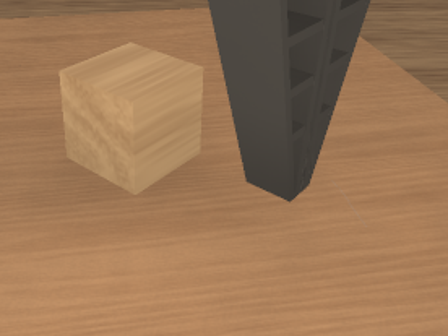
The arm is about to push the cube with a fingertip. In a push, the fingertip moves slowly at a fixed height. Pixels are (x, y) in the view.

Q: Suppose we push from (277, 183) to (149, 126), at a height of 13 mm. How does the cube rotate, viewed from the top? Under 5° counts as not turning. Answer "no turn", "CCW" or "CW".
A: no turn
